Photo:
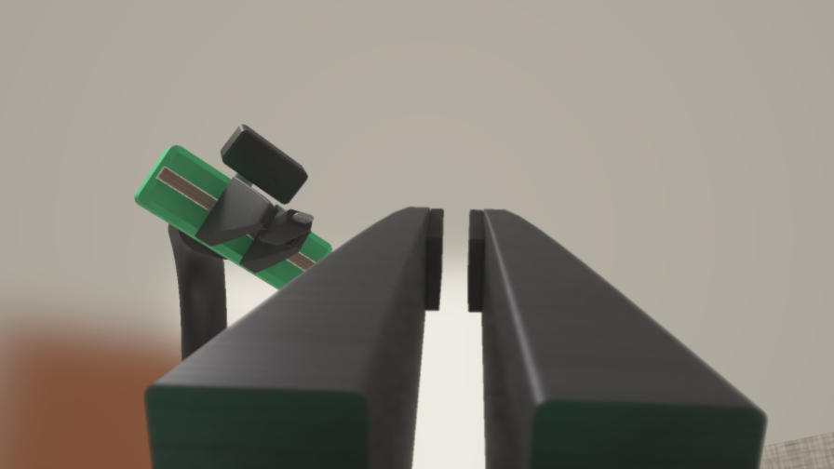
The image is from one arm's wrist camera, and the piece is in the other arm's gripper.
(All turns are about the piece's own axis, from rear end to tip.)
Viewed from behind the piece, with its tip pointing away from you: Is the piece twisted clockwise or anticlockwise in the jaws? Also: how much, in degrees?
clockwise, 17 degrees
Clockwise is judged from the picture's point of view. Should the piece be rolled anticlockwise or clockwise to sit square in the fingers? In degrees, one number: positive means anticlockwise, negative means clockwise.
-17
